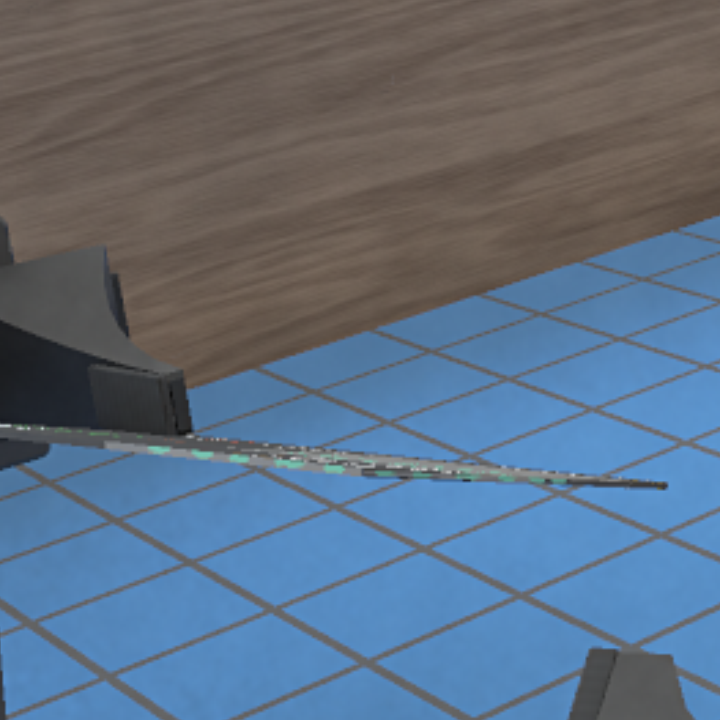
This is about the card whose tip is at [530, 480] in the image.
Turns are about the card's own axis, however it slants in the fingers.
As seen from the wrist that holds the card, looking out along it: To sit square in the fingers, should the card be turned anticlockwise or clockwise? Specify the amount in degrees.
clockwise, 18.1 degrees
